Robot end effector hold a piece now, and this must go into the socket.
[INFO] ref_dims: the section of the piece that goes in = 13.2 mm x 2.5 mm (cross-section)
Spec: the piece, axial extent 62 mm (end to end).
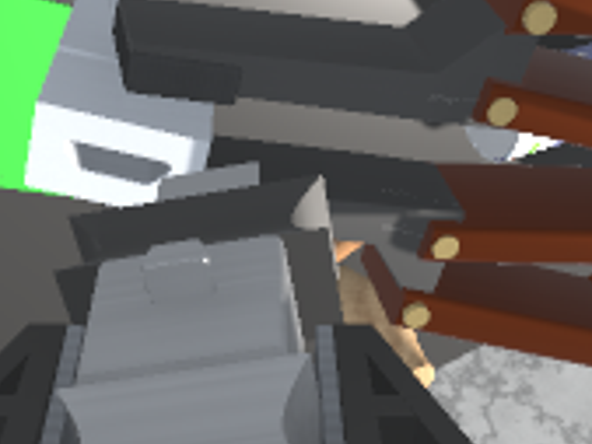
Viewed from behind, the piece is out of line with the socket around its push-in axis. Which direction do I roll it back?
Clockwise
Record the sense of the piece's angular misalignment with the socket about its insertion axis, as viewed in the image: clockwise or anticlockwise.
anticlockwise
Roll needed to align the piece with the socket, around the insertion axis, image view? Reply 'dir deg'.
cw 26
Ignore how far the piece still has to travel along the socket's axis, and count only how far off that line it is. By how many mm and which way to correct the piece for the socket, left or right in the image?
12.8 mm left
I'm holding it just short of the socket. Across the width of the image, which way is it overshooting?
To the right.
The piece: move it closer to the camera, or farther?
Farther
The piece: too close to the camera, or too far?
Too close
